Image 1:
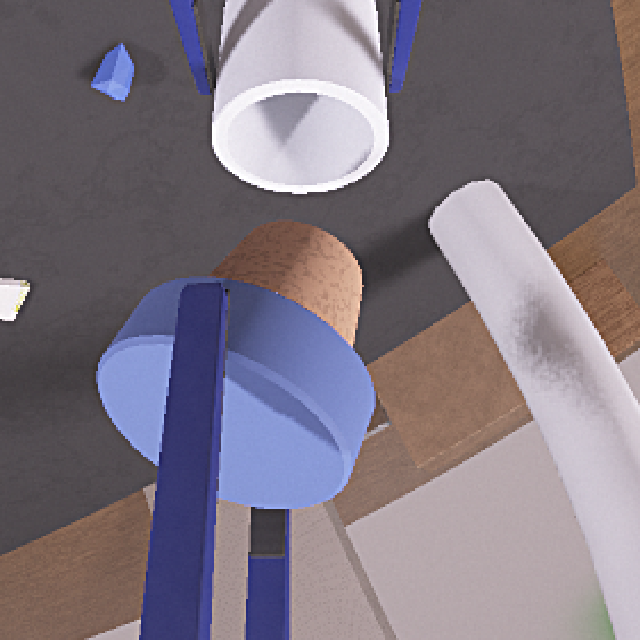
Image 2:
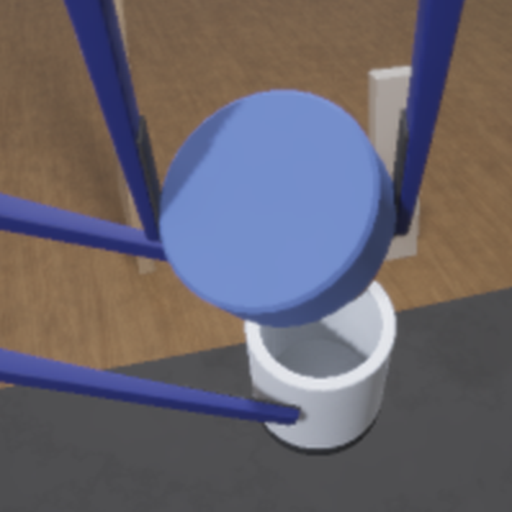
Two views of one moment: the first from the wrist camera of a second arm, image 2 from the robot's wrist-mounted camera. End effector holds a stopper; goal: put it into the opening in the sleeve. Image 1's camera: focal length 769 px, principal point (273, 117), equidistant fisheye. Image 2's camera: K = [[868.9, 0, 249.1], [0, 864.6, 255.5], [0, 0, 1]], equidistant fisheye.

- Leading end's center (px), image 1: (300, 271)
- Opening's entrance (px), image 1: (300, 142)
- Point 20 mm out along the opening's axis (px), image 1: (300, 214)
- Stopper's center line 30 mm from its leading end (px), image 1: (246, 378)
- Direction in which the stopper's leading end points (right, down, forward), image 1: [0.35, -0.50, 0.79]
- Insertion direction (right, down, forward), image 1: [0.02, -0.75, 0.66]
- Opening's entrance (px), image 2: (320, 322)
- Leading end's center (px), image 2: (328, 255)
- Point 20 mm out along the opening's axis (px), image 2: (321, 284)
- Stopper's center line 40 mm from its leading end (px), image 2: (268, 201)
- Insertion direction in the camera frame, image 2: [0.05, 0.55, 0.84]
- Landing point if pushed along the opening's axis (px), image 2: (325, 322)
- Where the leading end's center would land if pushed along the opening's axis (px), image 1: (300, 146)

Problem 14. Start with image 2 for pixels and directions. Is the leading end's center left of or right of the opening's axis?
Right

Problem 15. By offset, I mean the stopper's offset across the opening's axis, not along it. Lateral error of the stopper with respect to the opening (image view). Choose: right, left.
Right

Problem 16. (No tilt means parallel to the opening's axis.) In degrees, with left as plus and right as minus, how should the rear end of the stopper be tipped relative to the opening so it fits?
-18°

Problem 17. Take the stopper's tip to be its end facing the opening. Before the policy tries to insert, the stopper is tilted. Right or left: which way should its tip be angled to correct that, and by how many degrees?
Left, 18 degrees

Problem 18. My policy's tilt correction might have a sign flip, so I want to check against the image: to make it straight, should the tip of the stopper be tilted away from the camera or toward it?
The tip should be tilted toward the camera.
